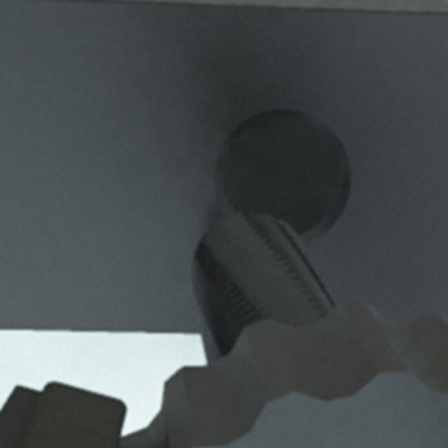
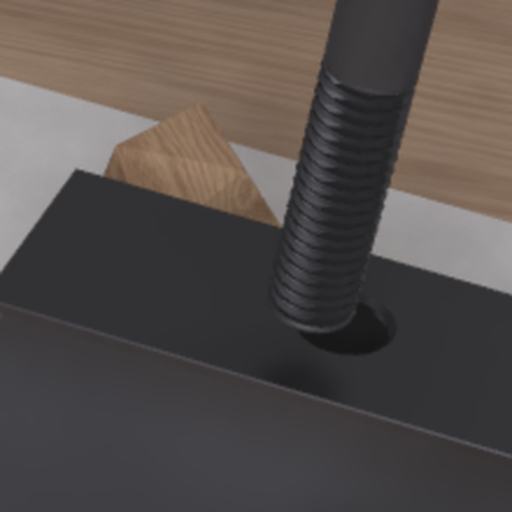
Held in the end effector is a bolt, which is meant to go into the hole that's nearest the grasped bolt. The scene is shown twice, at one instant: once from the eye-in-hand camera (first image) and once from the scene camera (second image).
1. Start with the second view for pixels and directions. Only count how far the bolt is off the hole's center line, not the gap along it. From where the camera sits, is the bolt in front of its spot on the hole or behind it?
in front
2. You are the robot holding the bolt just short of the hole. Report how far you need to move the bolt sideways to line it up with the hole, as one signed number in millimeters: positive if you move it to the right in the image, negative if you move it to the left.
+8.0 mm
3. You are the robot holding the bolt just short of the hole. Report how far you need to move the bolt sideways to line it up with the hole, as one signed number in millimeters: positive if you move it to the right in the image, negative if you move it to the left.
+8.0 mm
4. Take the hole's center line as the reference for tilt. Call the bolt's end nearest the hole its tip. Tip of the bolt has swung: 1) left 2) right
1
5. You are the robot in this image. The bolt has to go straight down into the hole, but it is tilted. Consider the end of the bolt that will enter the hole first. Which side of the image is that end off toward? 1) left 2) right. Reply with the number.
1
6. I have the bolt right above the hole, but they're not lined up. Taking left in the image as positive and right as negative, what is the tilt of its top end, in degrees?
-4°
